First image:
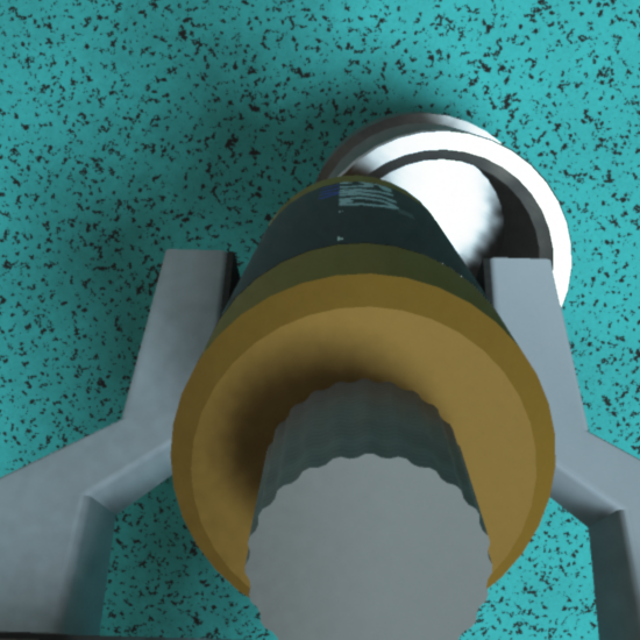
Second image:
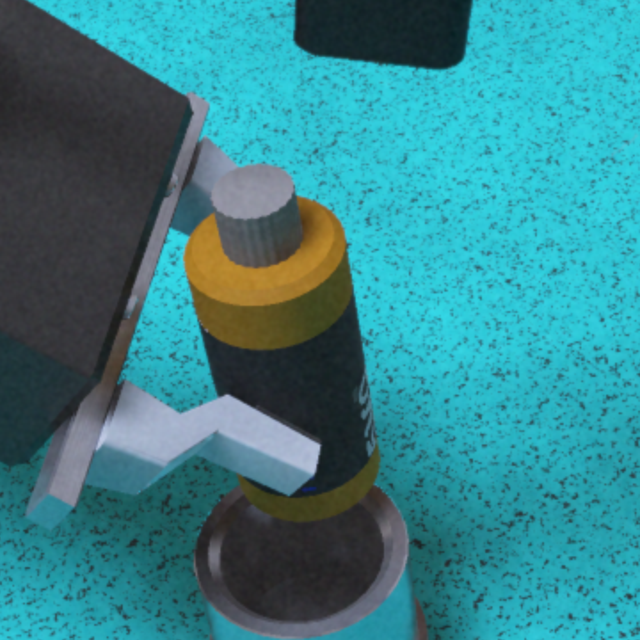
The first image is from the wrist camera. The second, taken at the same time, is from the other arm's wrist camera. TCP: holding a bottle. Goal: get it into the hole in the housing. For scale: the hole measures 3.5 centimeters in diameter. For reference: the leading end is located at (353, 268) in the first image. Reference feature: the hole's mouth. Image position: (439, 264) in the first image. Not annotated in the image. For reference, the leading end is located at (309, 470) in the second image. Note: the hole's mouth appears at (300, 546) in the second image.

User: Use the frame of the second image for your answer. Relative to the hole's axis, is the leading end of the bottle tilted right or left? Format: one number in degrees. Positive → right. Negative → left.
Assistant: 1.3
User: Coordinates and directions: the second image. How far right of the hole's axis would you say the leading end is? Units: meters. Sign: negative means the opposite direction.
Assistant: 0.0048
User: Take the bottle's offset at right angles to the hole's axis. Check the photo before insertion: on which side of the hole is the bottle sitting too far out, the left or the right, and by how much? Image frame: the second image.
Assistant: The right, 4.8 mm
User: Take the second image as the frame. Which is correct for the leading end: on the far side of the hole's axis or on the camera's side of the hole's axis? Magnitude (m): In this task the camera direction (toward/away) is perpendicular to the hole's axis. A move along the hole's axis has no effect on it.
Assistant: Far side, 0.0138 m
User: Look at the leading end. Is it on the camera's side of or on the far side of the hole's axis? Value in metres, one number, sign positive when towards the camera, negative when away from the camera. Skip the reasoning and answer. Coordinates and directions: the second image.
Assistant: -0.0138
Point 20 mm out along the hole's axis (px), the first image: (454, 292)
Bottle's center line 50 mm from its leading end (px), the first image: (359, 389)
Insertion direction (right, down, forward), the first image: [0.00, -0.15, 0.99]
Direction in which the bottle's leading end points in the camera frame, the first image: [-0.01, -0.18, 0.98]
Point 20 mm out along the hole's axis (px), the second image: (289, 485)
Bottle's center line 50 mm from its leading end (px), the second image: (275, 304)
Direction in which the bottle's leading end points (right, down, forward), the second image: [0.14, 0.71, 0.69]
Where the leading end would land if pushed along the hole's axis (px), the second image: (313, 492)
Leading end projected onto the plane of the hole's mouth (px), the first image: (353, 259)
